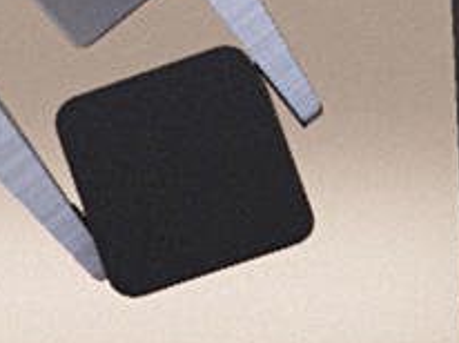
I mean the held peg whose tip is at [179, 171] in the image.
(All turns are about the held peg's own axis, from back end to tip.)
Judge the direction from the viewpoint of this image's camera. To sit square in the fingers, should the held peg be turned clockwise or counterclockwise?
Counterclockwise

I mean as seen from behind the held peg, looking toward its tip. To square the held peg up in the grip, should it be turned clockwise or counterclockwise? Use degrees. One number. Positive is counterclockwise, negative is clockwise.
-18.3
